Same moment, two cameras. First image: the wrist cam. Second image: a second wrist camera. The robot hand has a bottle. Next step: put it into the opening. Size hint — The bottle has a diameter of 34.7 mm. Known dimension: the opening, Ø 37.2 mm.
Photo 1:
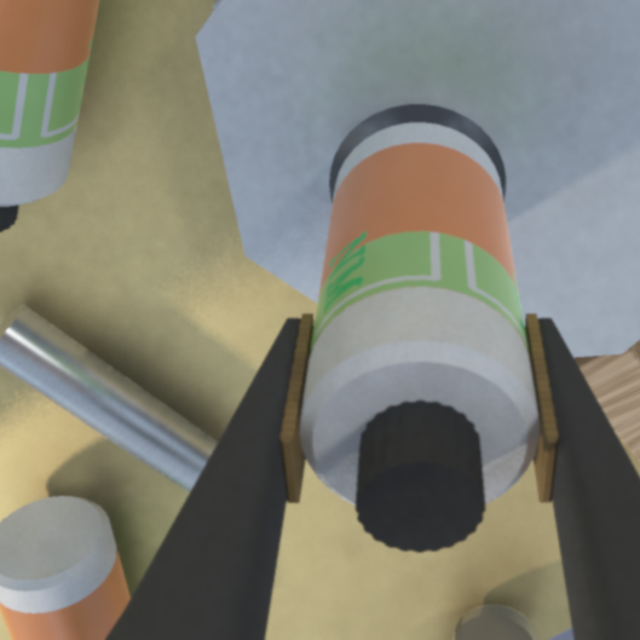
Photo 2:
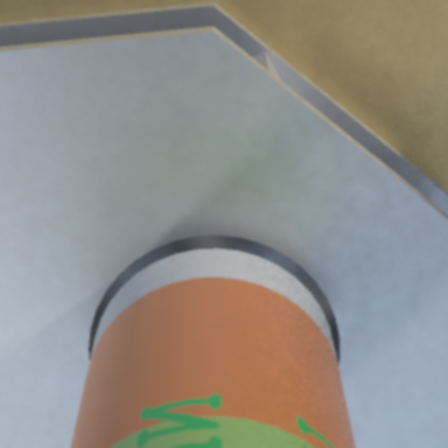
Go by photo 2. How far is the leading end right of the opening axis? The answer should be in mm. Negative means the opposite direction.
-0.1

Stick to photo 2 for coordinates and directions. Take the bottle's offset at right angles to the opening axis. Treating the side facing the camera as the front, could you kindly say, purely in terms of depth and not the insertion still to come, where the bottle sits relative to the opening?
In front of it

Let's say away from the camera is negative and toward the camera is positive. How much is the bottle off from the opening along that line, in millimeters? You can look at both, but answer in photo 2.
+0.9 mm

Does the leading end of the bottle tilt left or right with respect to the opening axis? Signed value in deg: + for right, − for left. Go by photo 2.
0

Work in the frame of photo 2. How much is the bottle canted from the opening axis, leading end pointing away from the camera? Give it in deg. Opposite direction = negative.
0
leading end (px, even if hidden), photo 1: (418, 196)
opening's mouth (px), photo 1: (417, 187)
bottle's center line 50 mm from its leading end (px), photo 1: (419, 339)
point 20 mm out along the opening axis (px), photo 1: (417, 236)
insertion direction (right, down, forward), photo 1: [-0.01, -0.57, 0.82]
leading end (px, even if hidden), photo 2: (213, 353)
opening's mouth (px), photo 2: (214, 352)
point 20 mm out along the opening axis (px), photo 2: (214, 429)
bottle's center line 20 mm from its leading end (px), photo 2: (213, 431)
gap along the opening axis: 2.0 mm
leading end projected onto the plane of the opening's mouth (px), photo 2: (213, 346)
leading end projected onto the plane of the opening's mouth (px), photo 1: (418, 191)
